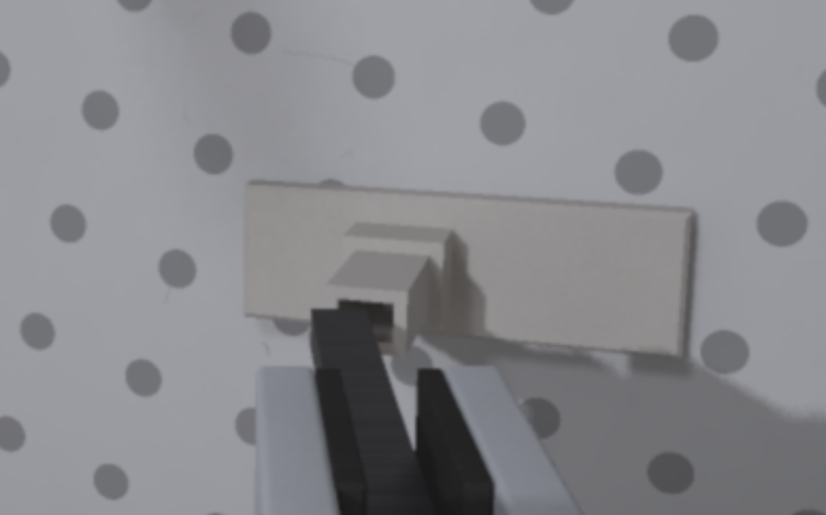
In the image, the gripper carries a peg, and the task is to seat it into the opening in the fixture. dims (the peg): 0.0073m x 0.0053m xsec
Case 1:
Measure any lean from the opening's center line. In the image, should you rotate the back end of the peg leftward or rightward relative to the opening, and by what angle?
Leftward, 17.5°

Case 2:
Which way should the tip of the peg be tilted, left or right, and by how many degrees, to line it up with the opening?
Right, 17.5 degrees

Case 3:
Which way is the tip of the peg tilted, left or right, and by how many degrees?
Left, 17.5 degrees

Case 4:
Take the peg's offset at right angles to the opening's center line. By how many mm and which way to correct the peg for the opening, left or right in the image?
3.3 mm right

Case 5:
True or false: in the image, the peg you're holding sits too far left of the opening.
True
